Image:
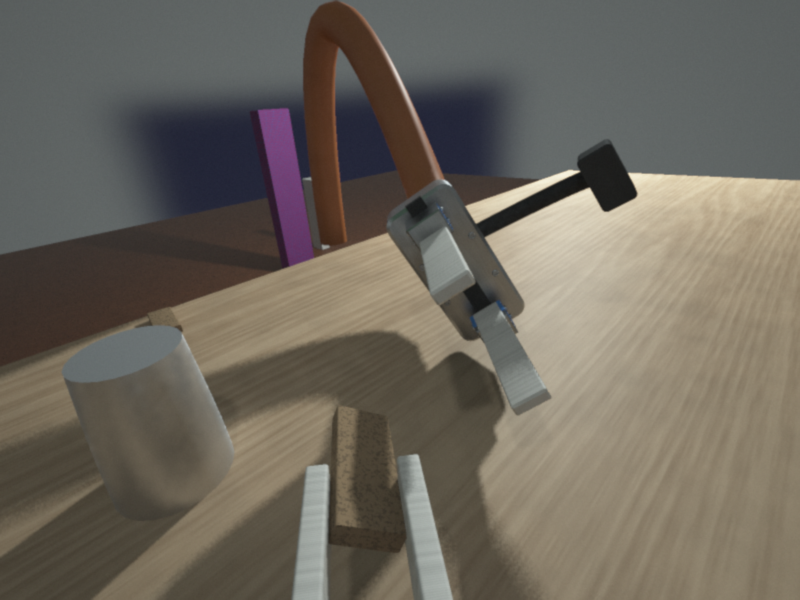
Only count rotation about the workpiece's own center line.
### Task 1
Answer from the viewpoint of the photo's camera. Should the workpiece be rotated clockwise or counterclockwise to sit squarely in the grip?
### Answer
counterclockwise

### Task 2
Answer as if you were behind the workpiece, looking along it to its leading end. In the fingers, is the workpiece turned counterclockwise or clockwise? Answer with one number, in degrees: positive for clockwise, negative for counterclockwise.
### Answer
22

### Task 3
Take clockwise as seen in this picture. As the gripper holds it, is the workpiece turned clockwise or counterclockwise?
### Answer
clockwise

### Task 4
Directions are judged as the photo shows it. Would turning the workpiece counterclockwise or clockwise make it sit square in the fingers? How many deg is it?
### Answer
counterclockwise, 22°
